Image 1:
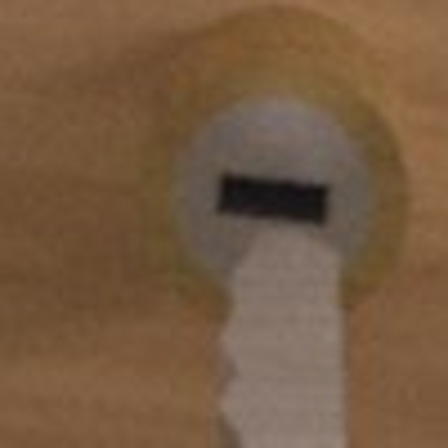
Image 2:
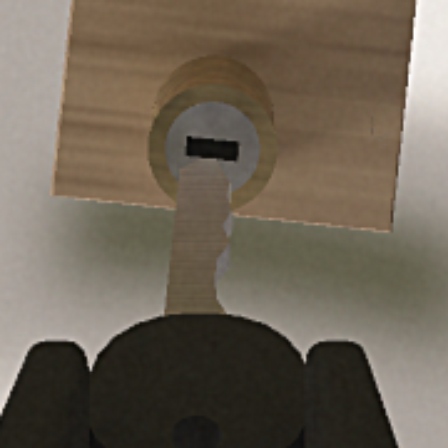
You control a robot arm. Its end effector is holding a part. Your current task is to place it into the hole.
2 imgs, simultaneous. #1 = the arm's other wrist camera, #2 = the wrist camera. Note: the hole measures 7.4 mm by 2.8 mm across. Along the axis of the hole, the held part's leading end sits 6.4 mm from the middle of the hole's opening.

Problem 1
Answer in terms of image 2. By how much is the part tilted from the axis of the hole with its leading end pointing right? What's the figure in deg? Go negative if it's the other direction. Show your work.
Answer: Leading end at [208, 168]
30 mm back along its center line: [202, 312]
If it were straight, that would be at [203, 315]
The difference has a component of 1.6 px left
At about 10.21 px/mm, that's 1.6 / 10.21 = 0.2 mm
Its tail end leans asin(0.2 / 30) = 0° that way
Answer: 0
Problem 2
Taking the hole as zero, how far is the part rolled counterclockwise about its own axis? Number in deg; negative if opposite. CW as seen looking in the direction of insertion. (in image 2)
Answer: +6
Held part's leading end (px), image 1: [279, 250]
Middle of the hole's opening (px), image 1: [273, 199]
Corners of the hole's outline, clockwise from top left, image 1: [219, 171], [331, 183], [326, 226], [214, 214]
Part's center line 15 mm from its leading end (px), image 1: [275, 380]
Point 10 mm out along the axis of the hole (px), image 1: [269, 271]
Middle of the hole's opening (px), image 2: [212, 148]
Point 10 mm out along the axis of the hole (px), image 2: [211, 184]
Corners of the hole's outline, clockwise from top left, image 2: [187, 136], [239, 141], [237, 161], [184, 155]
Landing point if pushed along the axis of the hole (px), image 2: [208, 145]
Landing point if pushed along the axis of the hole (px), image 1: [280, 205]
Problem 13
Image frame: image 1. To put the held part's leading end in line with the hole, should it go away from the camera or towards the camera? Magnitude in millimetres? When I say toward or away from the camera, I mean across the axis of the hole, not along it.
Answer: Towards, 0.4 mm
